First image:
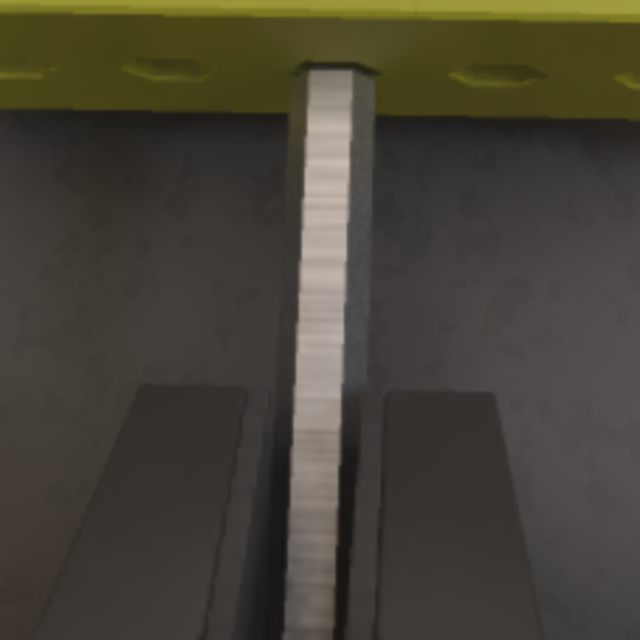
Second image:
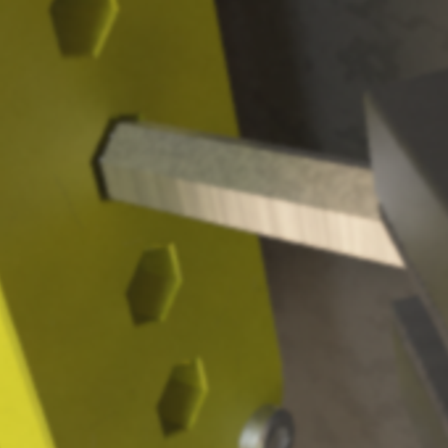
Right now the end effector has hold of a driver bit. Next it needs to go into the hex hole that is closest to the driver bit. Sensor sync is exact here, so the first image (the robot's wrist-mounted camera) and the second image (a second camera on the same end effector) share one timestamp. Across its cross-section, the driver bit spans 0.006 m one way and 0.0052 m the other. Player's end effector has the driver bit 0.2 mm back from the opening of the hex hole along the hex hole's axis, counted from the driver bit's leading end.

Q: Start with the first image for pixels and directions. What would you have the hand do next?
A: It's lined up and straight, so push it straight in.
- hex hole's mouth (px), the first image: (333, 72)
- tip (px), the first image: (333, 74)
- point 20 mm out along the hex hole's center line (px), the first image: (322, 366)
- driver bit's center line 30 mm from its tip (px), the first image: (315, 532)
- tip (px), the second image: (123, 158)
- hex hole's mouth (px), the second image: (121, 158)
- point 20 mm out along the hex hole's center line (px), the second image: (391, 213)
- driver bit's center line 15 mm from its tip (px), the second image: (317, 198)
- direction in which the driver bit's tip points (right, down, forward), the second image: [-0.69, -0.24, 0.68]
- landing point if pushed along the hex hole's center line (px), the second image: (121, 158)
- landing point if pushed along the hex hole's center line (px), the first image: (333, 72)
